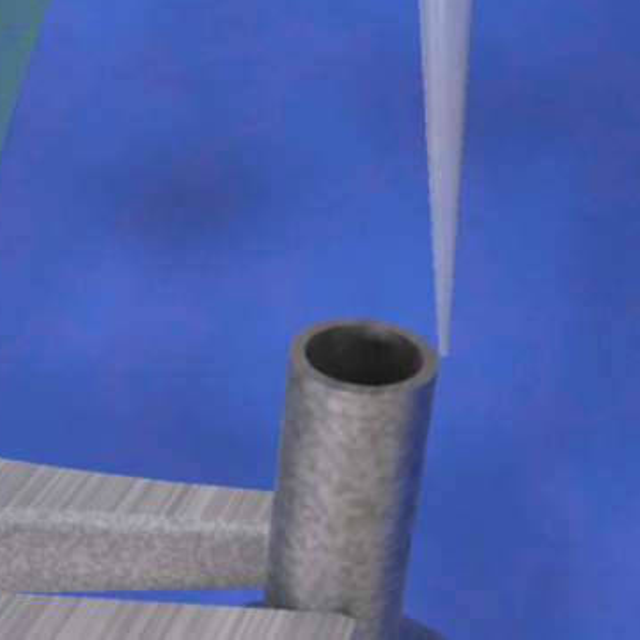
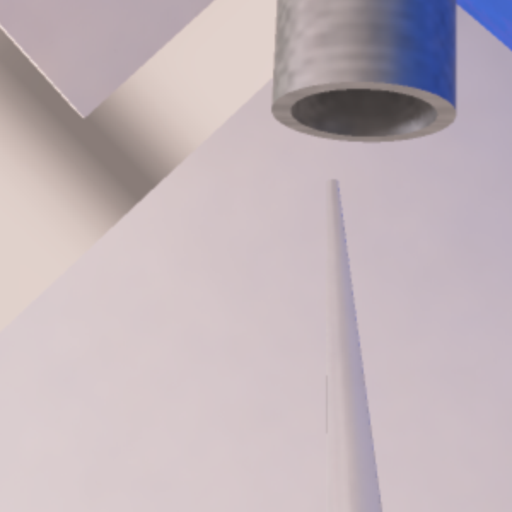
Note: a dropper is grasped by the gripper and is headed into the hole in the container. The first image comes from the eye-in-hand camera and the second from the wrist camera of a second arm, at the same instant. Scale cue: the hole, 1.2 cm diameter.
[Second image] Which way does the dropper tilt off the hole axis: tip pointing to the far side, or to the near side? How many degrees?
Far side, 9 deg
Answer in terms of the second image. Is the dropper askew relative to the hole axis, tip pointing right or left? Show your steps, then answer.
Tip at (332,181)
20 mm back along its center line: (347,408)
If it were straight, that would be at (324,416)
The difference has a component of 22.8 px right
At about 12.37 px/mm, that's 22.8 / 12.37 = 1.8 mm
Its tail end leans asin(1.8 / 20) = 5° that way, so its tip points left
Answer: Left
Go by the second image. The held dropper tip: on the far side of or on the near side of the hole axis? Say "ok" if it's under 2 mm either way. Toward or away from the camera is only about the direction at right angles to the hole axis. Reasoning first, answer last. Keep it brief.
The second image: tip at (332,181), hole at (364,114)
The first image: tip at (443,354), hole at (364,354)
Let g be the gap along the axis, d the offset away from the second image's camera, and s the offset to the right in the second image
s ≈ -2.5 mm
In the second image it looks 6.0 mm out along the axis: 0.95 g + 0.33 d = 6.0
In the first image it looks 7.6 mm across the axis (right is positive): 0.97 d + 0.22 s = 7.6
Solving: g = 3.4 mm, d = 8.4 mm
Answer: Far side
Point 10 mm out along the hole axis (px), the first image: (375,265)
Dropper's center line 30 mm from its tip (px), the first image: (446,47)
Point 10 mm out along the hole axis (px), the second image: (361,233)
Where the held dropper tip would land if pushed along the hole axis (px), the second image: (333,144)
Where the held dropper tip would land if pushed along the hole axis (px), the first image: (439,385)
